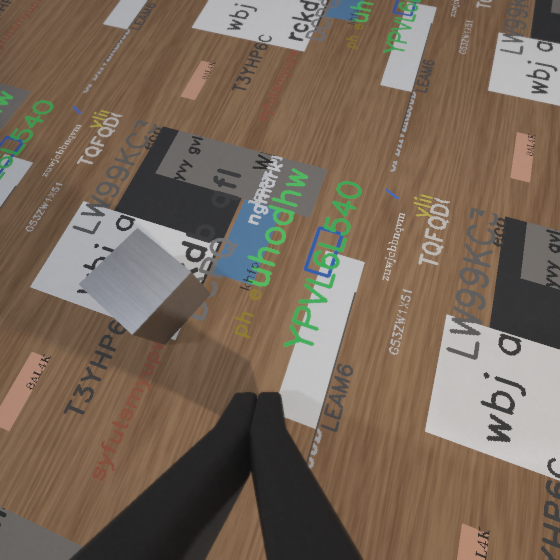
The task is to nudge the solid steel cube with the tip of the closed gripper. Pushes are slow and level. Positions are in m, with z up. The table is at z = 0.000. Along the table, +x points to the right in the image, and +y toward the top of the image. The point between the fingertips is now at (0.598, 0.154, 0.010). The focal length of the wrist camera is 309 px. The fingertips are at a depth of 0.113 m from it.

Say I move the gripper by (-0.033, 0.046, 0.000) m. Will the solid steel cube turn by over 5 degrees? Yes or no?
Yes

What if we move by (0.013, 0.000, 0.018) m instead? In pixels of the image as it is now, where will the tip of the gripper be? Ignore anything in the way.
(293, 421)

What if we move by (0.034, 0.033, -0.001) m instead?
(345, 325)
